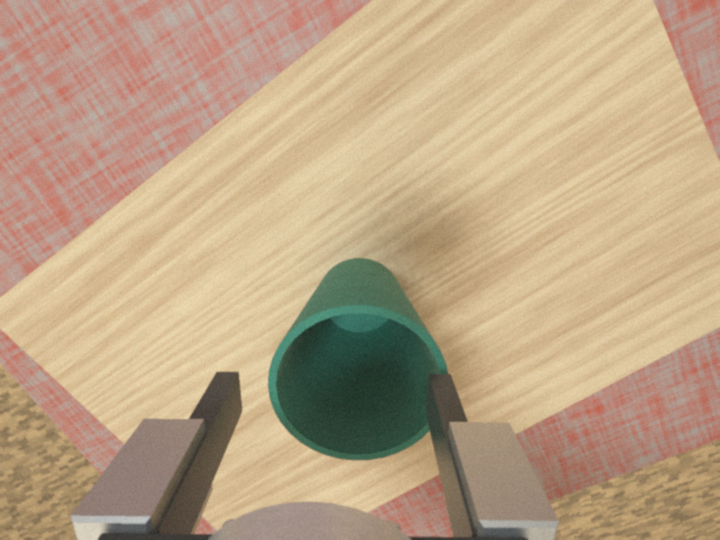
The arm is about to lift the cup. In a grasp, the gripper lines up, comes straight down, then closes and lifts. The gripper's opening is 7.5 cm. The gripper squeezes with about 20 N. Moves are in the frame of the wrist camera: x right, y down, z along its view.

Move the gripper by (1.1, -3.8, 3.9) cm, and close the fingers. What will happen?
It's held firmly, and lifts cleanly.

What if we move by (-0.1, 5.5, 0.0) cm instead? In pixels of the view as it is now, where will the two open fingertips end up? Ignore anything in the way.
(239, 525) and (424, 527)

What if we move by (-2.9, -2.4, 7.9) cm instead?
(230, 311) and (356, 313)
